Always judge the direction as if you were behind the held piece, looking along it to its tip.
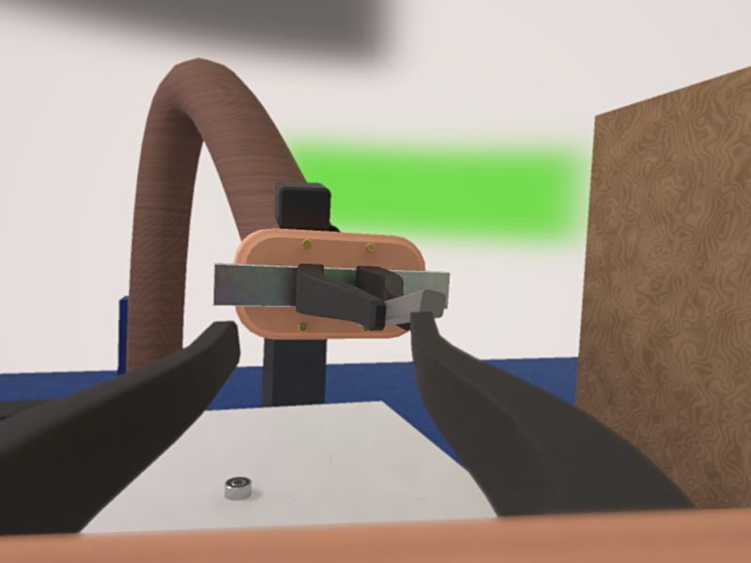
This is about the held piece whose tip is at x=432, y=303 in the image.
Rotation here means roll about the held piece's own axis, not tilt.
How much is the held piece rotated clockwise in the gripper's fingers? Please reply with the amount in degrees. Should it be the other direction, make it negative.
-12
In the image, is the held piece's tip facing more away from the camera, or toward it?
toward
